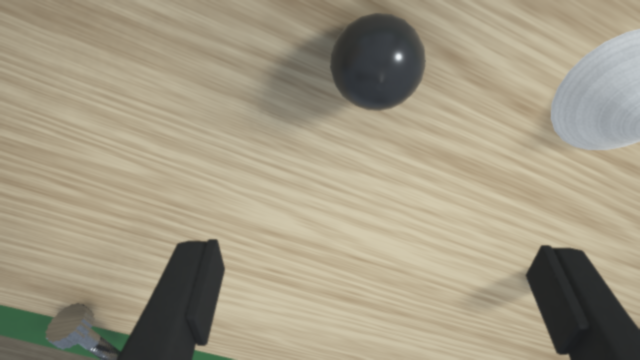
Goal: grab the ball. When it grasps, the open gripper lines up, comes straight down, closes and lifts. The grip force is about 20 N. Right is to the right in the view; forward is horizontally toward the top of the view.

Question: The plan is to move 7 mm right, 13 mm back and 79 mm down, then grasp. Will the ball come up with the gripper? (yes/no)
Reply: no
